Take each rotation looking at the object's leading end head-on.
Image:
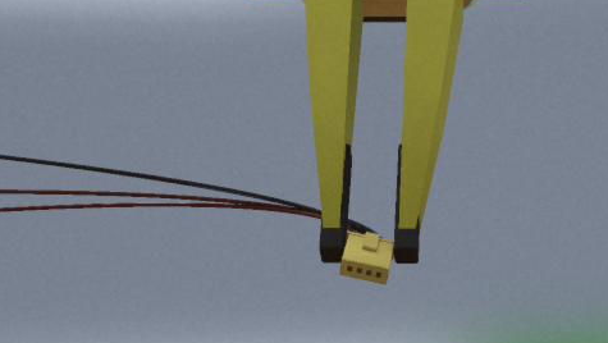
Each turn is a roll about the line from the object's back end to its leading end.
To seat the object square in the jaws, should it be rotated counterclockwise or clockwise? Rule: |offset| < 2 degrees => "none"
counterclockwise
